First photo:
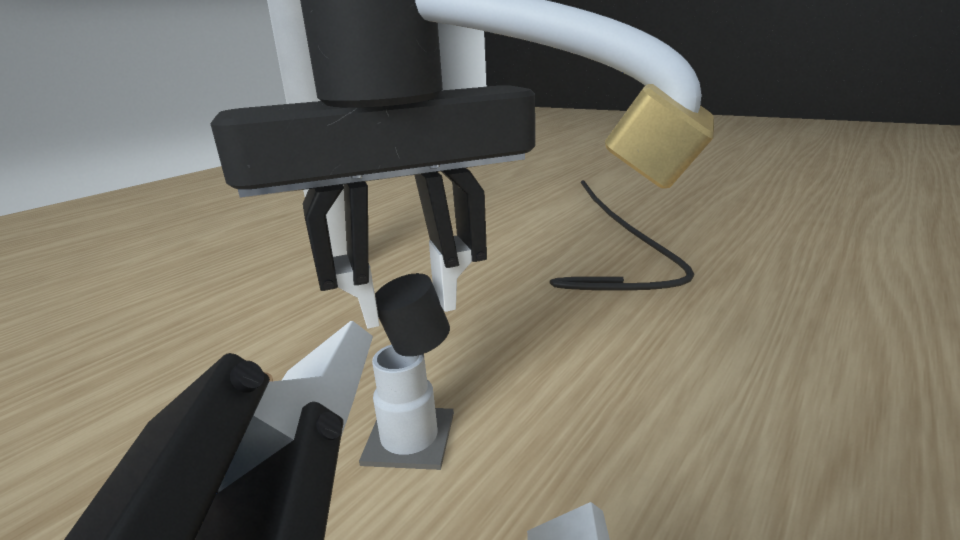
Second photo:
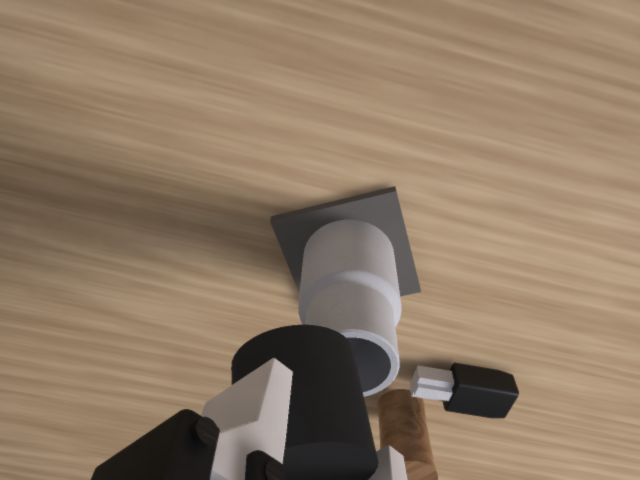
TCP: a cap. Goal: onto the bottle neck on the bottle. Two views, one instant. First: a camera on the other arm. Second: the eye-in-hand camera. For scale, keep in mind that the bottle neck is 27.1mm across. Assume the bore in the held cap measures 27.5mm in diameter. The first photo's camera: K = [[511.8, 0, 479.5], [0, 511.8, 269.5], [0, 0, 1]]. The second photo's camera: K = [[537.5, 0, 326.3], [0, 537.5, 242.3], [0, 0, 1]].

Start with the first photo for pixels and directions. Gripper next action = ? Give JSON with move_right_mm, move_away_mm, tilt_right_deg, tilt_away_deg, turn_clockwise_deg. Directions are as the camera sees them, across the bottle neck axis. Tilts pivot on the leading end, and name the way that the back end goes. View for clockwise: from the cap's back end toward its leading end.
{"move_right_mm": -13.7, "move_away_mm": -9.5, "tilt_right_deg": 15, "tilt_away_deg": 2, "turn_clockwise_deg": 0}
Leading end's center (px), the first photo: [421, 336]
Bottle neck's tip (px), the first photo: [398, 356]
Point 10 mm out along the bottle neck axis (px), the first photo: [395, 340]
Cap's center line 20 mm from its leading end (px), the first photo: [408, 307]
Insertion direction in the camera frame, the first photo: [0.05, 0.91, 0.42]
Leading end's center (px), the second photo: [293, 361]
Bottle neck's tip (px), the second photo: [350, 366]
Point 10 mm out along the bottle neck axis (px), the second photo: [351, 395]
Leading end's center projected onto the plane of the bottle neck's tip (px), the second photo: [294, 349]
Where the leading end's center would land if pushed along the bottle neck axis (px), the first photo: [422, 343]
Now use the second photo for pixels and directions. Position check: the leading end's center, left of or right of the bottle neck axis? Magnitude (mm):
15.7 mm left
